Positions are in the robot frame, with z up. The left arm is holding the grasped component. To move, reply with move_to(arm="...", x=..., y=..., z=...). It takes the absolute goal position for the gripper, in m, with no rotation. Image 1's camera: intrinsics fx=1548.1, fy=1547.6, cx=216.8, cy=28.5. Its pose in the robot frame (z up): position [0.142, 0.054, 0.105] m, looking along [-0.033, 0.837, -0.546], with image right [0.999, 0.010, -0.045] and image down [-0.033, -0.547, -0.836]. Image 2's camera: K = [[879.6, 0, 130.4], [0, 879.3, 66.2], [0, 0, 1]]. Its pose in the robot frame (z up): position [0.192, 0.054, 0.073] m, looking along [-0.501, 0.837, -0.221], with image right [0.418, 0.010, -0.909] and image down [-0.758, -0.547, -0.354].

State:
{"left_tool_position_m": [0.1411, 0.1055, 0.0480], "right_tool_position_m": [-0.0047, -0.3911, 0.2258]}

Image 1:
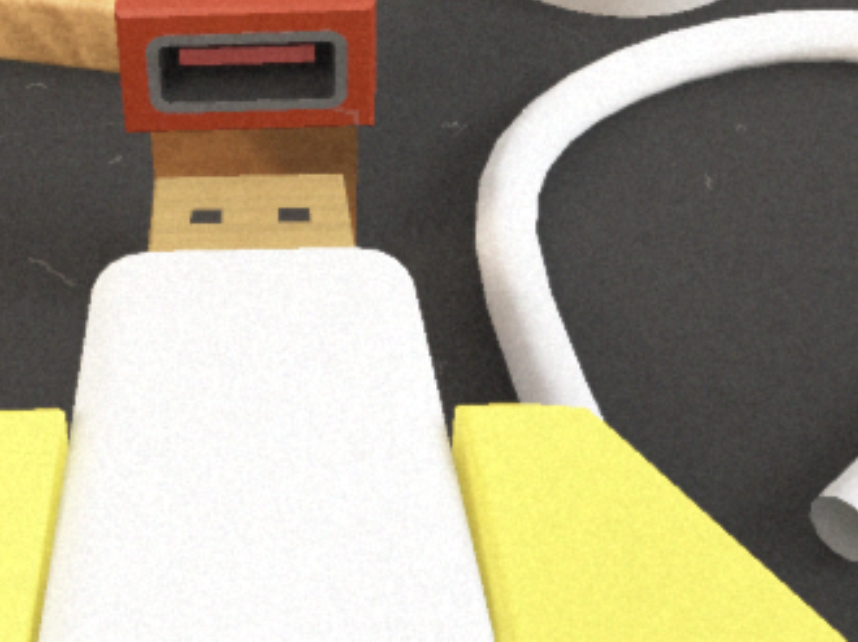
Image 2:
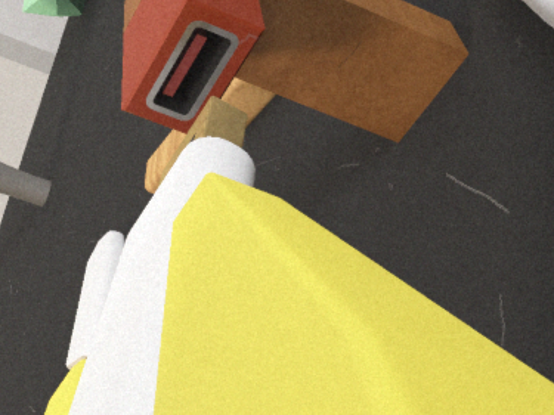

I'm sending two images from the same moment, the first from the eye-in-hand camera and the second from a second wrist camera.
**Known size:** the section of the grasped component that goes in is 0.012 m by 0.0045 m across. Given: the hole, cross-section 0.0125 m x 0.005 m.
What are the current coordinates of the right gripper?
[-0.0047, -0.3911, 0.2258]

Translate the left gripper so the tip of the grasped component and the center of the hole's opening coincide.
move_to(arm="left", x=0.1411, y=0.1192, z=0.0489)

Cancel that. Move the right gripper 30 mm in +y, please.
move_to(arm="right", x=-0.0047, y=-0.3611, z=0.2258)
